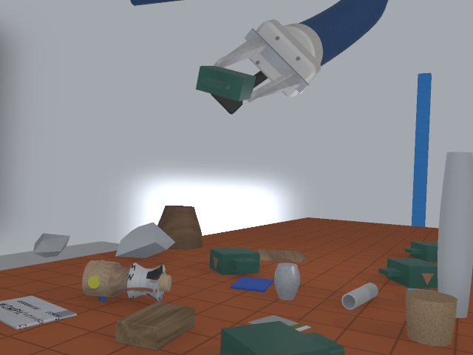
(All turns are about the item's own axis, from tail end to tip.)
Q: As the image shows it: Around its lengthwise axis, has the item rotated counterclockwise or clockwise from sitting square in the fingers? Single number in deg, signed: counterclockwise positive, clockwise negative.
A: +30
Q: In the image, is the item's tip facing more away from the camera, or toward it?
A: Toward
